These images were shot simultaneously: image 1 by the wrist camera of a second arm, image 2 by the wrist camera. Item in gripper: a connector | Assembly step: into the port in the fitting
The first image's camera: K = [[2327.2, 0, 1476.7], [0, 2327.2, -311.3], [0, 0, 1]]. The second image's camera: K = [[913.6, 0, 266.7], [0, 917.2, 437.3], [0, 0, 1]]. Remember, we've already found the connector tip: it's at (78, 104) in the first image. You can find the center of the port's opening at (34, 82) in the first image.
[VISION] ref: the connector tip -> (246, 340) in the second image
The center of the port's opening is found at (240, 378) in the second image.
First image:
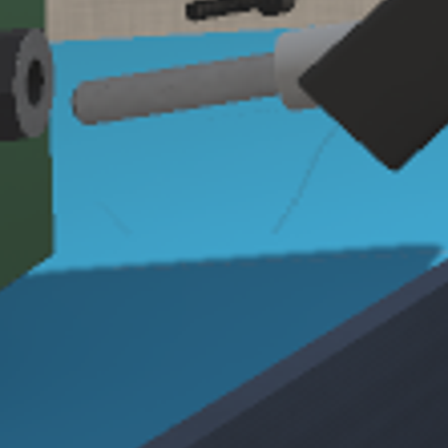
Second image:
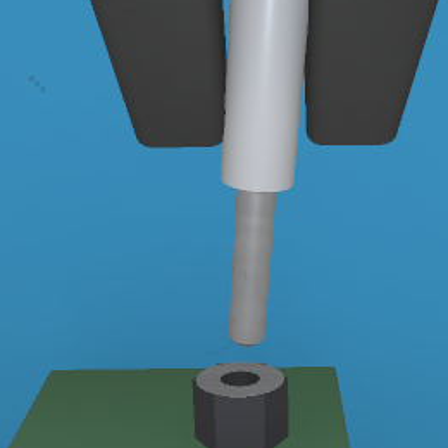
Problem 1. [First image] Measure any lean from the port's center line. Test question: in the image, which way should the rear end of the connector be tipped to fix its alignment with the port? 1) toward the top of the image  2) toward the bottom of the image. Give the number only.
2
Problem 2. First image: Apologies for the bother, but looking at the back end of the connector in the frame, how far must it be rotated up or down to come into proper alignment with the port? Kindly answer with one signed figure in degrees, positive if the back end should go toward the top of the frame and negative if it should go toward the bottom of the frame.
-6°
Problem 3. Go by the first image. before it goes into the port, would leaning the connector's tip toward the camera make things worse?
no
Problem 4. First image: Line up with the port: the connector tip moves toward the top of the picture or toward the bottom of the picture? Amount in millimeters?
2 mm up
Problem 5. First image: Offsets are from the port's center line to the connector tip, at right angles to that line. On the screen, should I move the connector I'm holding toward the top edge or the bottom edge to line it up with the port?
top
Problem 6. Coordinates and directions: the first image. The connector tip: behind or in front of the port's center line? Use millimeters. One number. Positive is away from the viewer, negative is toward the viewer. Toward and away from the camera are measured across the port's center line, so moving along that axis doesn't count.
0
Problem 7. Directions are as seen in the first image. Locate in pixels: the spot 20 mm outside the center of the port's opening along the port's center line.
(277, 67)
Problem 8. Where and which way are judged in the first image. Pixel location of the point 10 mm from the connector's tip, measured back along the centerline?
(196, 86)
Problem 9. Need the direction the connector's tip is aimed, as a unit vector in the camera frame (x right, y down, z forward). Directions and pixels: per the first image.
[-0.98, 0.14, -0.16]
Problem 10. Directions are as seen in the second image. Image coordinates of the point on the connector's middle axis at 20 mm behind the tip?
(258, 160)
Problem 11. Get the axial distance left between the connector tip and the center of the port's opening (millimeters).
4
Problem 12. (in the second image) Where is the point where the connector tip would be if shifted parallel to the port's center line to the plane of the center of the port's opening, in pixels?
(246, 371)
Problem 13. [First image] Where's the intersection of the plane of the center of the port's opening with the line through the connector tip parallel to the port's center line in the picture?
(32, 107)
